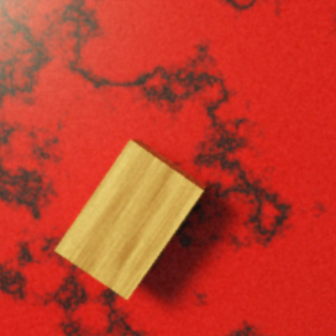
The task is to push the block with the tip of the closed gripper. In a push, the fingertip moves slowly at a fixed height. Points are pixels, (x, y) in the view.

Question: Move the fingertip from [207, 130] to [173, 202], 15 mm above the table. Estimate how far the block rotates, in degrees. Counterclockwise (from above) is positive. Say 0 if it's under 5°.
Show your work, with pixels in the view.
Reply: In the view, it goes mostly down.
The center of mass is at [133, 216].
The push's line passes right of the center of mass.
Pushing down, right of the center of mass, turns it clockwise.
Answer: -17
